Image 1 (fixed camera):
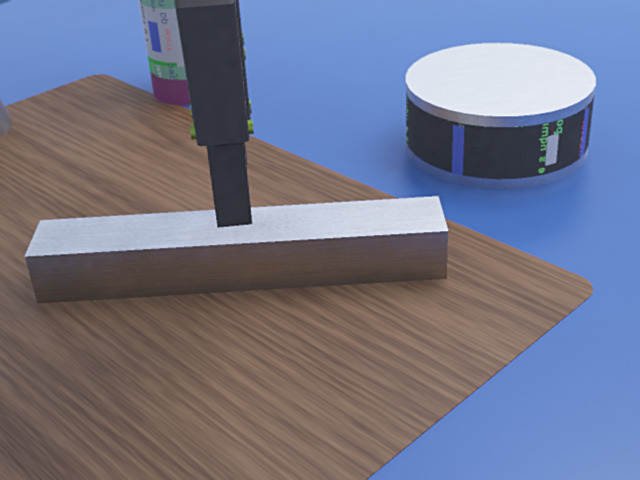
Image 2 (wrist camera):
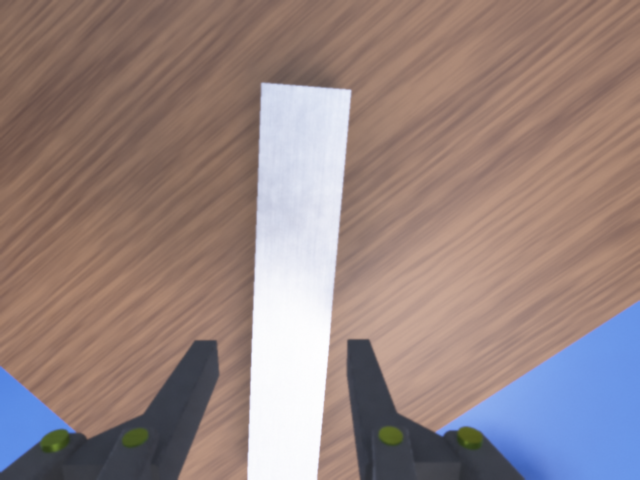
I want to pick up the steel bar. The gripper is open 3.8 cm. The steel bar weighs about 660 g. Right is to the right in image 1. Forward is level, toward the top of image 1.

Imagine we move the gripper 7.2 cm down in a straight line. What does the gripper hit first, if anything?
The table
